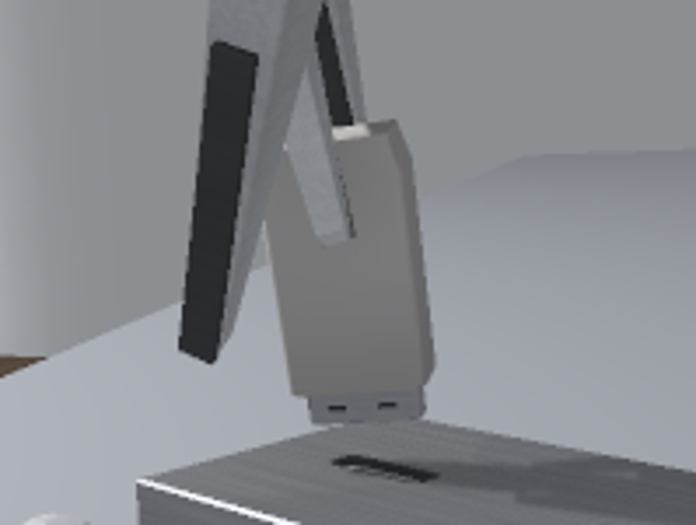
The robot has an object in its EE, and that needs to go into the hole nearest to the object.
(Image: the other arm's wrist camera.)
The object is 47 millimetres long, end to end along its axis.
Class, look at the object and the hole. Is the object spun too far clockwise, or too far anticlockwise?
anticlockwise

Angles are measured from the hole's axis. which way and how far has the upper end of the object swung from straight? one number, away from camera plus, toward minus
-9°

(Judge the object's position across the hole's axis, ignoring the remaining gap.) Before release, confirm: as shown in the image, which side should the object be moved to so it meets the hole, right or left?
Right

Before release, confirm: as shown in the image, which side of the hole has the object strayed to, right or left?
Left

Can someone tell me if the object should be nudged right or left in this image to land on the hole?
It should be nudged right.

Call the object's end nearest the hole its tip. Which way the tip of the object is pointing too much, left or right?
It points too much to the right.
